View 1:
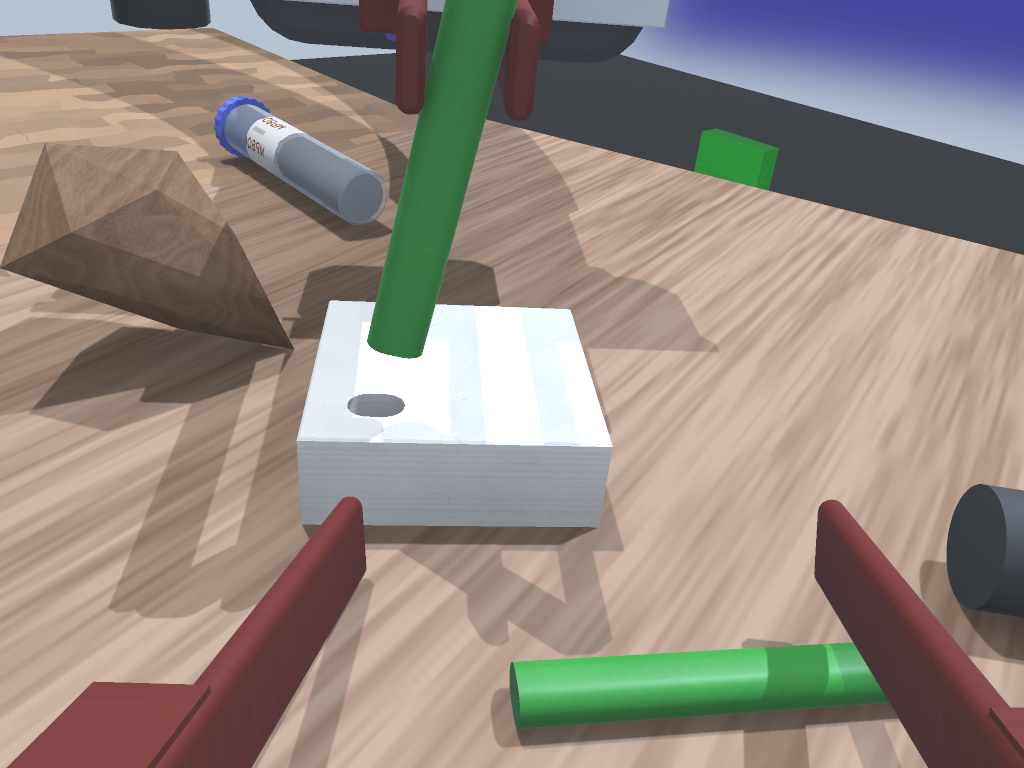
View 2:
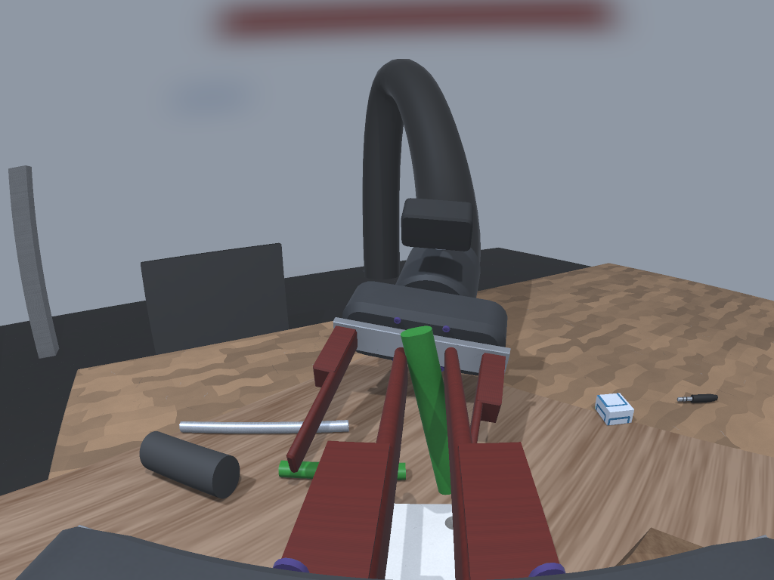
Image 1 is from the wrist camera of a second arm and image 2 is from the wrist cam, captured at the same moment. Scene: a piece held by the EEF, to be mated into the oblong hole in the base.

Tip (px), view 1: (395, 346)
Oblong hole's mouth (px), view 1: (376, 405)
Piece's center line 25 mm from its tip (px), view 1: (422, 235)
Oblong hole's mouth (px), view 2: (458, 522)
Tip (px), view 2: (451, 487)
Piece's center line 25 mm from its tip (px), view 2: (441, 443)
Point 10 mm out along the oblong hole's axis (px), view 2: (460, 507)
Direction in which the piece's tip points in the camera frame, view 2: [0.23, 0.94, 0.24]
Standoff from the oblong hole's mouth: 18 mm
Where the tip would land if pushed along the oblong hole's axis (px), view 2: (449, 516)
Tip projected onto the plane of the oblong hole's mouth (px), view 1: (394, 417)

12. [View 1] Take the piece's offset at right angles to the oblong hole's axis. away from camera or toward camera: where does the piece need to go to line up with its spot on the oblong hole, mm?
away from camera, 5 mm

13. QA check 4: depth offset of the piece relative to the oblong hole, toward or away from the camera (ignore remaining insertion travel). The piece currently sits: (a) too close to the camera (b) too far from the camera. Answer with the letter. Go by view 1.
a

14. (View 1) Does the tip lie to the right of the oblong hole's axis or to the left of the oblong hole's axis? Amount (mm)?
4 mm right

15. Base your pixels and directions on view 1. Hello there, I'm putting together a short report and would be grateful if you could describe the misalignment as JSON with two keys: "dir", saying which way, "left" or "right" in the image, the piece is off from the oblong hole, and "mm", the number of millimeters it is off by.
{"dir": "right", "mm": 4}

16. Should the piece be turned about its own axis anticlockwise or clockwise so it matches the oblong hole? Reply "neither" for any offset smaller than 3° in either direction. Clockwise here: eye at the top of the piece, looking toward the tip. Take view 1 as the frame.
neither
